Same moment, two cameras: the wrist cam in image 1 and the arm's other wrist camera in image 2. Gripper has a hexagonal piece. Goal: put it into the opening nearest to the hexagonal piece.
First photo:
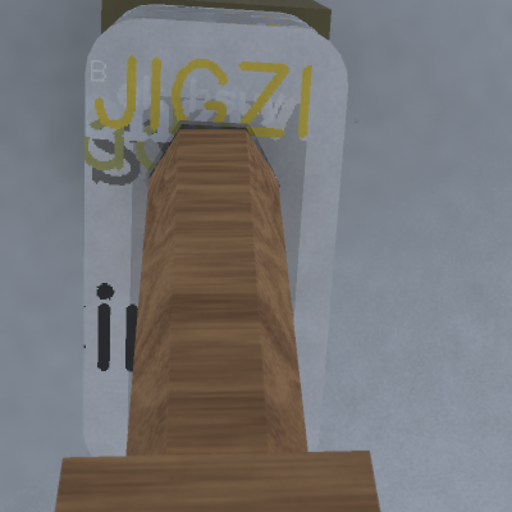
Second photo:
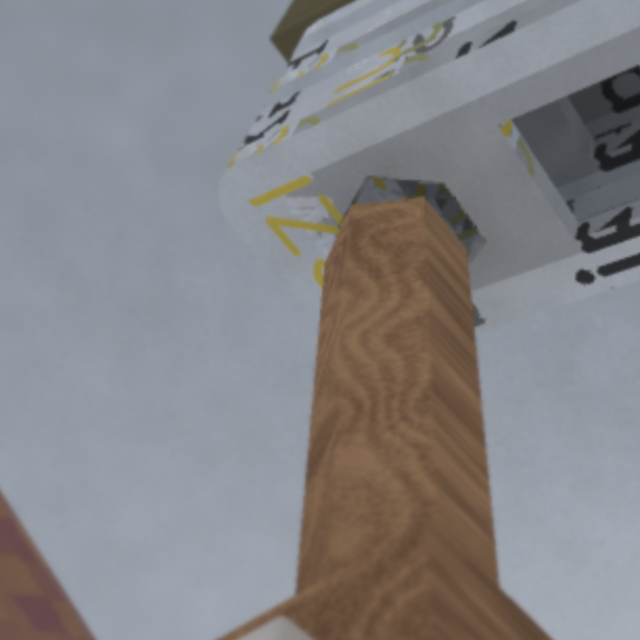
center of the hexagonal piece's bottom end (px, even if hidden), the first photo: (213, 178)
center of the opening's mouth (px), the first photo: (211, 181)
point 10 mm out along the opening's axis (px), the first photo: (212, 195)
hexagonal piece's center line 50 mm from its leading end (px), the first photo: (216, 377)
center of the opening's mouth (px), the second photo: (411, 233)
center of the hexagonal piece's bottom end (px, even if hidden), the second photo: (395, 254)
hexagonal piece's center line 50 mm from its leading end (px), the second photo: (396, 479)
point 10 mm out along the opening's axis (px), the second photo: (394, 277)
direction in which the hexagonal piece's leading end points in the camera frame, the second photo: [-0.06, -0.59, 0.80]
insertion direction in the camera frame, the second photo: [0.19, -0.71, 0.68]
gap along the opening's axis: 4 mm
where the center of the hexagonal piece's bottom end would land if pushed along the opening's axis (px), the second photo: (402, 236)
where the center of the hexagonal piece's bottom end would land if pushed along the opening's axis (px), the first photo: (213, 172)

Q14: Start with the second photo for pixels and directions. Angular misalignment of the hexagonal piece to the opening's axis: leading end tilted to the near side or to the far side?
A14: far side

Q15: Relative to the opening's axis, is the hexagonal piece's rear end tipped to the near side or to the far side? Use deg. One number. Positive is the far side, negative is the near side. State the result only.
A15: -14.2

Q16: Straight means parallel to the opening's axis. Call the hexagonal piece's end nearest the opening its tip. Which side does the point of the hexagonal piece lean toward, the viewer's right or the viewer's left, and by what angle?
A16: The viewer's left, 10.5°

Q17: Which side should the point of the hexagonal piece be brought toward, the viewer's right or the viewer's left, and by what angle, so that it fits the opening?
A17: The viewer's right, 10.5°

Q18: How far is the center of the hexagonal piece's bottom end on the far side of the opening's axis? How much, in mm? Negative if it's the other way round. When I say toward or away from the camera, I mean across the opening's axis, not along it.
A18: 1

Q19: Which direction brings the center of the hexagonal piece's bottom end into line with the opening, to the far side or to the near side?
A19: near side

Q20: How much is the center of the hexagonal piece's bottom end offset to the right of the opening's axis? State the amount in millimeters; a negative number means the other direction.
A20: -1

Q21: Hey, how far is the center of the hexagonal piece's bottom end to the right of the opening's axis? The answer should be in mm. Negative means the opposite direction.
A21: -1

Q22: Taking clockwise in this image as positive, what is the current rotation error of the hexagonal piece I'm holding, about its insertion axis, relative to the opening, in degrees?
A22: -3.3°

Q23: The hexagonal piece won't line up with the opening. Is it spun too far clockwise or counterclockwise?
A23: It's spun 3.3° too far counterclockwise.

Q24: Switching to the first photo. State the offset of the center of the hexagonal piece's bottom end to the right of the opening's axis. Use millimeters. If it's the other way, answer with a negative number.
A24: 0
